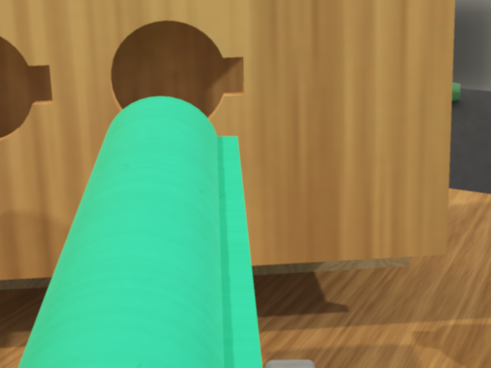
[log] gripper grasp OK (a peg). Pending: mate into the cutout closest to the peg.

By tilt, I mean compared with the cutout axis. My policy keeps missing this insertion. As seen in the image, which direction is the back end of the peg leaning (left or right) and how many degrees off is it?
Left, 2 degrees
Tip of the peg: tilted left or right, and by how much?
Right by 2°
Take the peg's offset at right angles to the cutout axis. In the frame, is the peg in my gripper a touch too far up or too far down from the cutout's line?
down
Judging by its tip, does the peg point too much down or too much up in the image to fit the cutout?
up
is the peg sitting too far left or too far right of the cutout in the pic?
too far left
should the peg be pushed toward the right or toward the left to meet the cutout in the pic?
toward the right
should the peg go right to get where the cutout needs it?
yes
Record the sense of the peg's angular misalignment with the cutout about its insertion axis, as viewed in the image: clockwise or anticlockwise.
clockwise
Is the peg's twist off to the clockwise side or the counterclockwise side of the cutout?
clockwise
